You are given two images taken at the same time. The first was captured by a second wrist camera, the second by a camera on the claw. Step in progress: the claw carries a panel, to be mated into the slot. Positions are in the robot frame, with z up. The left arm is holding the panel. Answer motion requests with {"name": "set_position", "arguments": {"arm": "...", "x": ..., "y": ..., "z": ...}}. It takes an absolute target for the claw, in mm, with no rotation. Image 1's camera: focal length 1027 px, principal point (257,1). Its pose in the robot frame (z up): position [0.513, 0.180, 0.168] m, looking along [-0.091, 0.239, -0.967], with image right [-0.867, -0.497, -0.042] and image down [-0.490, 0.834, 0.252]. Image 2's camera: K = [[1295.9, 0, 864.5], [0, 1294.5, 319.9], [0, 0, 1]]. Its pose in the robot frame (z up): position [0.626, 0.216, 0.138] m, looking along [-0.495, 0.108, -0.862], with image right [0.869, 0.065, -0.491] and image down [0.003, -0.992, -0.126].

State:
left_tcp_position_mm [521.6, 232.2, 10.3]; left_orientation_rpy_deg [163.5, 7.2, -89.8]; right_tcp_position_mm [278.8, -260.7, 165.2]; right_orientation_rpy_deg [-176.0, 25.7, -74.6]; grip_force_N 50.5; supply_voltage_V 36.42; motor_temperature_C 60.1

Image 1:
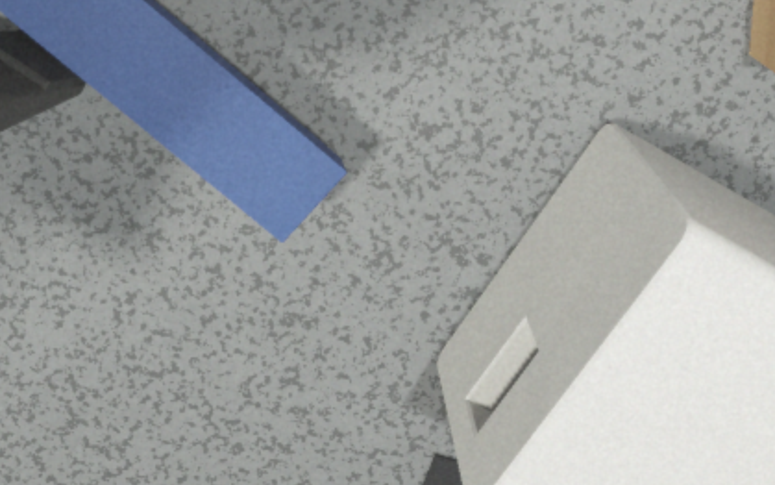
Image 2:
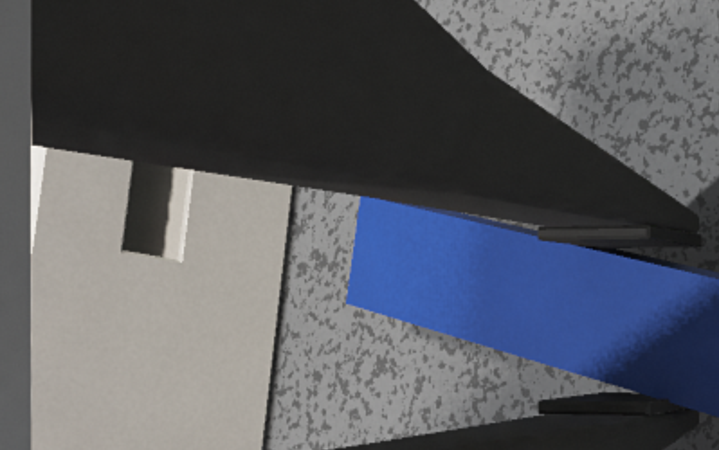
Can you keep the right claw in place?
{"name": "set_position", "arguments": {"arm": "right", "x": 278.8, "y": -260.7, "z": 165.2}}
